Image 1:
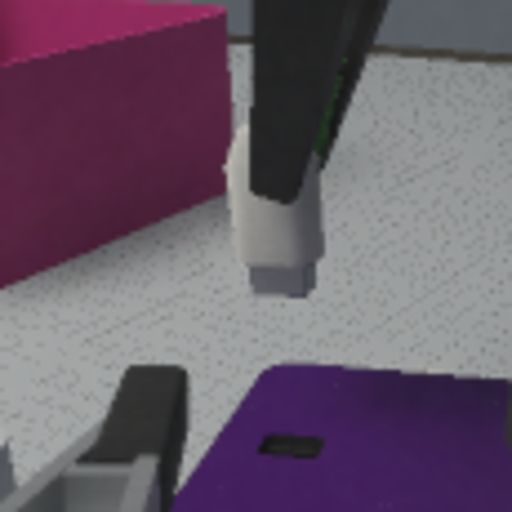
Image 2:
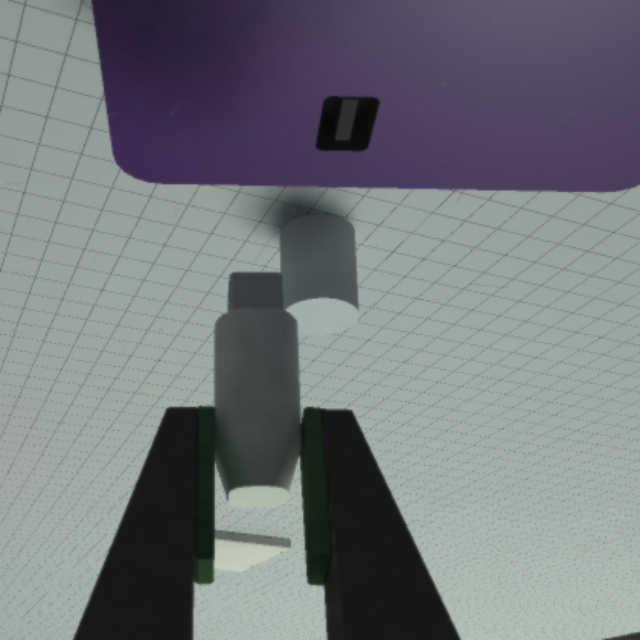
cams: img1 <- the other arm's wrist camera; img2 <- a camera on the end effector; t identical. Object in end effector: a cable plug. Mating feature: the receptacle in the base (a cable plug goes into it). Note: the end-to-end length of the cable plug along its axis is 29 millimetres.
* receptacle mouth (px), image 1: [291, 445]
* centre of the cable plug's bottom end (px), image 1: [284, 289]
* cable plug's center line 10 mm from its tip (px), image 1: [279, 237]
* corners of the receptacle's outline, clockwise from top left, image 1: [267, 432], [327, 438], [316, 460], [254, 453]
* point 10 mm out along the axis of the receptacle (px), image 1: [289, 396]
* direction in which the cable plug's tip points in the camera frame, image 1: [0.09, 0.88, 0.46]
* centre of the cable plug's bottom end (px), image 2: [254, 290]
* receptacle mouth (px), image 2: [346, 124]
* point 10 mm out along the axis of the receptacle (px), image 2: [349, 184]
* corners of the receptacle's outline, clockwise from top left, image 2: [324, 96], [381, 97], [367, 151], [314, 150]
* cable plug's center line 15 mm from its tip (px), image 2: [256, 392]
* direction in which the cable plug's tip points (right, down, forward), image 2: [-0.01, -0.95, 0.30]
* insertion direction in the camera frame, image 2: [0.00, -0.94, 0.34]
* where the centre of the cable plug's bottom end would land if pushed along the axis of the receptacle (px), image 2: [253, 141]
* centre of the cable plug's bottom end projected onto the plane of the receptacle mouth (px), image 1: [290, 410]

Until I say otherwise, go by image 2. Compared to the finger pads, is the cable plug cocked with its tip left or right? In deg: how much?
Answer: 1° left

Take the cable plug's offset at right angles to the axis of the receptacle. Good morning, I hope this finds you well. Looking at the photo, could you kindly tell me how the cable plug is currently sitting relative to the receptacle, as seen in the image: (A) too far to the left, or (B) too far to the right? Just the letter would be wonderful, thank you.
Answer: A

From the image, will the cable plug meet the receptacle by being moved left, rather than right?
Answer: No

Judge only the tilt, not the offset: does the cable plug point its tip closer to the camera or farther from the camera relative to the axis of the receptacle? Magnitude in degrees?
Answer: 2° closer

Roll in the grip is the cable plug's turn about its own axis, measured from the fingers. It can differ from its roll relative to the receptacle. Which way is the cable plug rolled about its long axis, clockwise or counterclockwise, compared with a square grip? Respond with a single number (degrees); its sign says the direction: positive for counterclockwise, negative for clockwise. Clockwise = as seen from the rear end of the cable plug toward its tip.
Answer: 0

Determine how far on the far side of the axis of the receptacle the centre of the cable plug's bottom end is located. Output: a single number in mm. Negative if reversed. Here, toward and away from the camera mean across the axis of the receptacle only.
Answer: 2.4

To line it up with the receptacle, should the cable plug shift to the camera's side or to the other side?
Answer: the camera's side

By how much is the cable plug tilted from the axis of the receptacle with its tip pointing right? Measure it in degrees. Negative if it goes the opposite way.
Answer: 0
